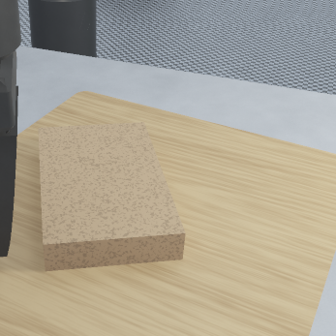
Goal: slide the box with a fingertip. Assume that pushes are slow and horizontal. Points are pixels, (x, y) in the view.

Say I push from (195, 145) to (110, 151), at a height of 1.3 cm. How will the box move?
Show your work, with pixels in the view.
In the view, it goes mostly left.
The center of mass is at (101, 185).
The push's line passes above the center of mass.
Pushing left, above the center of mass, turns it counterclockwise.
Answer: It slides, and turns counterclockwise by about 20° (seen from above).
